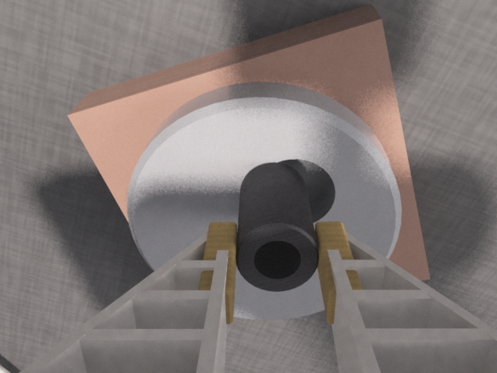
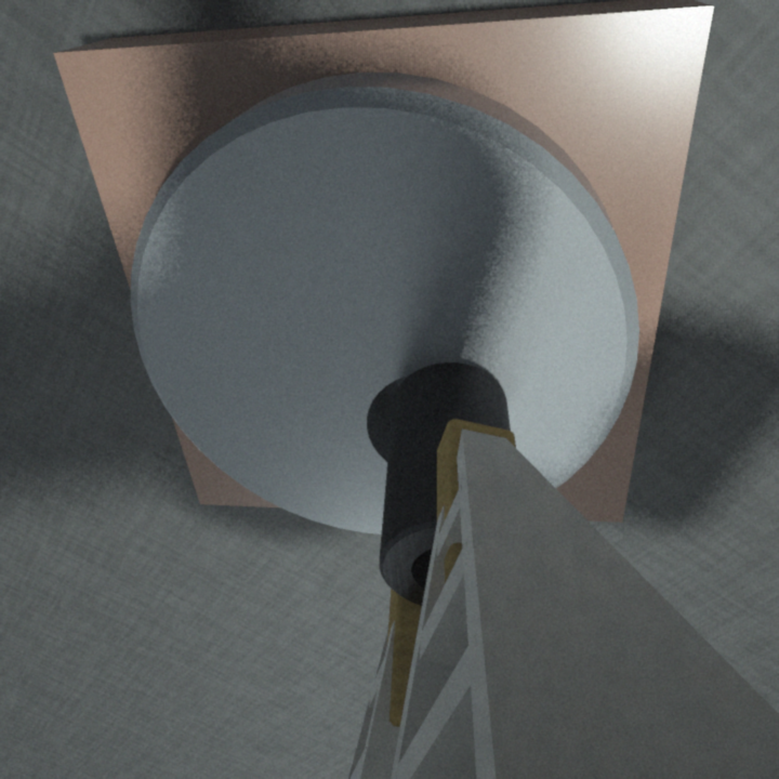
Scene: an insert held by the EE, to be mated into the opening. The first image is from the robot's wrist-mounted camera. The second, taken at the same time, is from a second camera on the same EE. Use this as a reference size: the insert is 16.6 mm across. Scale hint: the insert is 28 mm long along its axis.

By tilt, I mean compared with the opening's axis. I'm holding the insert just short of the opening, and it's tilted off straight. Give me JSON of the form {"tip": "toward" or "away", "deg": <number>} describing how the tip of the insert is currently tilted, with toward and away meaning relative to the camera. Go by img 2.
{"tip": "toward", "deg": 4.0}

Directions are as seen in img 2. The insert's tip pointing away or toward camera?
toward

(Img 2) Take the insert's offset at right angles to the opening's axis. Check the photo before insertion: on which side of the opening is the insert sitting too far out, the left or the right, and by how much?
The right, 2.0 mm

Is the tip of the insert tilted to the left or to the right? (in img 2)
The tip is tilted to the left.

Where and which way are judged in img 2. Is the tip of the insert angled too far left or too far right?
Too far left

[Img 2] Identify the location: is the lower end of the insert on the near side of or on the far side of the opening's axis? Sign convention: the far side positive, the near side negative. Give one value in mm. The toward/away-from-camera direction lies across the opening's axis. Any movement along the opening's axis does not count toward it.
-5.0

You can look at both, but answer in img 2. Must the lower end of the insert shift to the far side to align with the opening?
yes

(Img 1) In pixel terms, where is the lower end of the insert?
(273, 192)

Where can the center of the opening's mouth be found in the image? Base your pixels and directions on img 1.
(294, 194)

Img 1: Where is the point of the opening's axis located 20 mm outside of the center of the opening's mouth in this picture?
(295, 245)

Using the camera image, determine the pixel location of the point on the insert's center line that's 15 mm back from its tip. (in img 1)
(275, 224)

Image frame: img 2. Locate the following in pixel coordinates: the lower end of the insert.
(449, 408)

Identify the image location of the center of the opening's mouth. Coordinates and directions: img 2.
(433, 429)

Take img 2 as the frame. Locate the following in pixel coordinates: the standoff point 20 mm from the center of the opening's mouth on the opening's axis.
(420, 526)

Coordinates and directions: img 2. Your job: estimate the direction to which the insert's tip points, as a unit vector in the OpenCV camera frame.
[0.06, -0.63, 0.78]

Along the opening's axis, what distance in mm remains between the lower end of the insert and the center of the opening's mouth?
1.0 mm

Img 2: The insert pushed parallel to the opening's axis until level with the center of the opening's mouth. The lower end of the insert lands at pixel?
(449, 404)

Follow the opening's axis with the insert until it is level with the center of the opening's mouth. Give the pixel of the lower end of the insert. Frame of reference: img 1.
(273, 190)

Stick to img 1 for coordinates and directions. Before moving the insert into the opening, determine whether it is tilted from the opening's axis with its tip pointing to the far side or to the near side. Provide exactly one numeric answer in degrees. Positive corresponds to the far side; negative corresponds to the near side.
+5.1

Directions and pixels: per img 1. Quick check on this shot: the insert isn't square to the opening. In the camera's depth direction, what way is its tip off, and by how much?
Away from the camera, 5.1°

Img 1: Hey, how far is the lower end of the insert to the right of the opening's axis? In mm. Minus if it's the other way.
-5.3

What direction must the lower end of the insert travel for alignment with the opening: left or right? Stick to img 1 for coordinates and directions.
right
